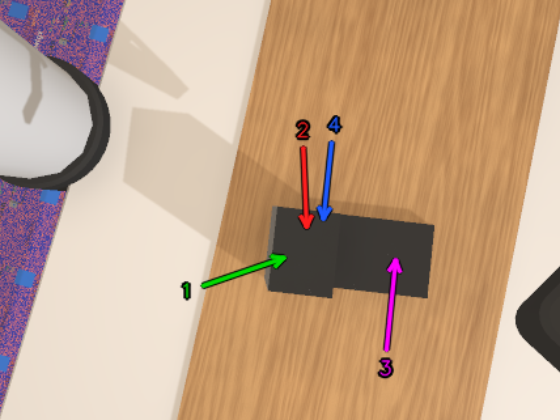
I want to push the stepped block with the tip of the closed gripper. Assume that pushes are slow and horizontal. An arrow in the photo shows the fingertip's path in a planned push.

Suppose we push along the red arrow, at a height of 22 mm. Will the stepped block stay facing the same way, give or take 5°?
No.
